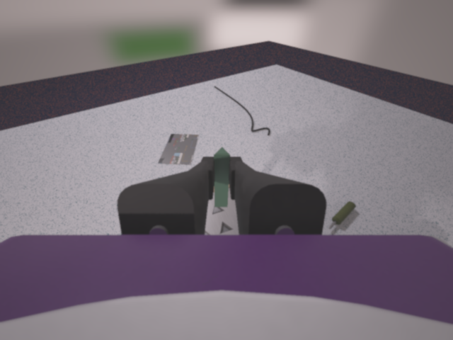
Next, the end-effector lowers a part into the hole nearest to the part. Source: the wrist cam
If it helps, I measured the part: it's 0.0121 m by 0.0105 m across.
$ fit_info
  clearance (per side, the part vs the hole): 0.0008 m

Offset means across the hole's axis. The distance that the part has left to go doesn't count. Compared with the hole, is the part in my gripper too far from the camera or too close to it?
It's too far from the camera.
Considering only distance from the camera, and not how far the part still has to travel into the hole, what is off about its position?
It is too far from the camera
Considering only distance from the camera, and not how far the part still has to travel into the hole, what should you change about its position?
Move it closer to the camera
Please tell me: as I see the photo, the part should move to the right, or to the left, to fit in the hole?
To the right
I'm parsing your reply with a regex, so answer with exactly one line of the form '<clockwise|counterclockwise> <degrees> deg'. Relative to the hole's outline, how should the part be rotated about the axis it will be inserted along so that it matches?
counterclockwise 20 deg
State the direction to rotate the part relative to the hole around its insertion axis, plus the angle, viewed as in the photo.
counterclockwise, 20°
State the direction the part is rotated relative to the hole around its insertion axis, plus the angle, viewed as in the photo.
clockwise, 20°
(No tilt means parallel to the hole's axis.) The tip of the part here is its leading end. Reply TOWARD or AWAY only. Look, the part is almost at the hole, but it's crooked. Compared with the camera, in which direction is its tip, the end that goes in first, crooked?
TOWARD
